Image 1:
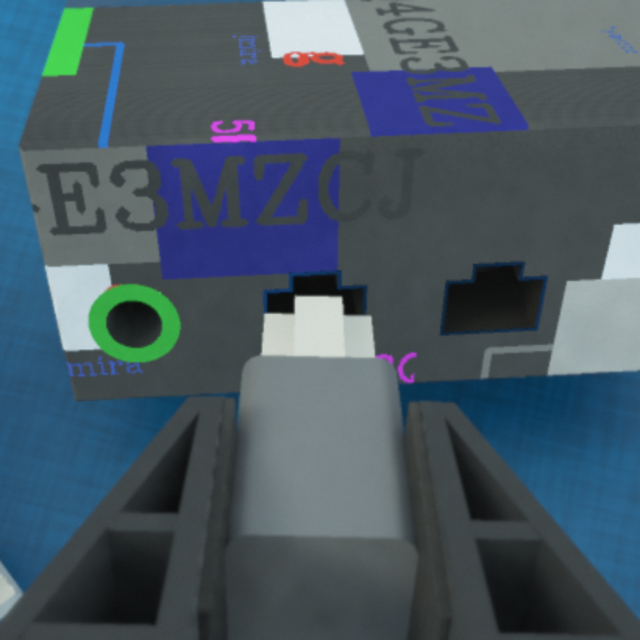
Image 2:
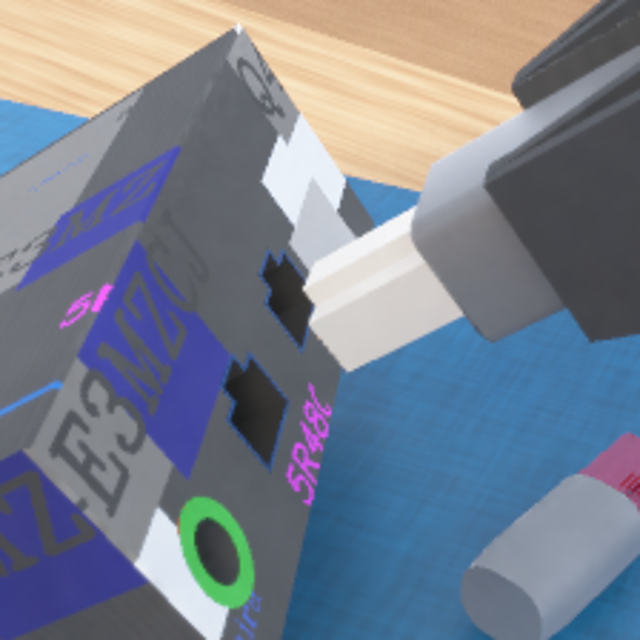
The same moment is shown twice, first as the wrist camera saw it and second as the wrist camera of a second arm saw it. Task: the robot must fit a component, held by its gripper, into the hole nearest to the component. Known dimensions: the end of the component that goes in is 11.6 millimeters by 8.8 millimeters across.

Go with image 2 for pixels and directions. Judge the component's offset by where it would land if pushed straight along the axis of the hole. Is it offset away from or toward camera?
Toward
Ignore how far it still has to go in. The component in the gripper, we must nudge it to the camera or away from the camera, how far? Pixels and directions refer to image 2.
Away from the camera, 4.0 mm.
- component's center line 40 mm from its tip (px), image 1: (318, 597)
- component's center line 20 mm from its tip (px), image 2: (502, 232)
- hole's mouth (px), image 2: (259, 410)
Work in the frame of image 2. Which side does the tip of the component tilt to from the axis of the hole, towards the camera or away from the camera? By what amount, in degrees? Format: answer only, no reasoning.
away, 6 degrees
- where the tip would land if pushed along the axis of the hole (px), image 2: (222, 374)
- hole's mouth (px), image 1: (315, 315)
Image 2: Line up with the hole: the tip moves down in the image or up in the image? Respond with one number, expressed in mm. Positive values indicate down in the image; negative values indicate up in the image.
5.3
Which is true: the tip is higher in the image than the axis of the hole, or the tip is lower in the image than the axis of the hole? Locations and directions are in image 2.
higher
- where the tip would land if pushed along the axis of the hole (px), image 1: (305, 270)
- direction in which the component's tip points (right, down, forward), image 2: [-0.79, 0.32, 0.52]
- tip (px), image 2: (339, 317)
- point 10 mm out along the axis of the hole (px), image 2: (333, 376)
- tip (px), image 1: (316, 340)
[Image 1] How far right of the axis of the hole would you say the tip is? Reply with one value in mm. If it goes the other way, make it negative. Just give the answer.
-0.3
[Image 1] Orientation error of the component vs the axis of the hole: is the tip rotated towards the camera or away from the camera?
away
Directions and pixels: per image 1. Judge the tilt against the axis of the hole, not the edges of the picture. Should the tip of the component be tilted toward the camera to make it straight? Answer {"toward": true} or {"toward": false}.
{"toward": true}
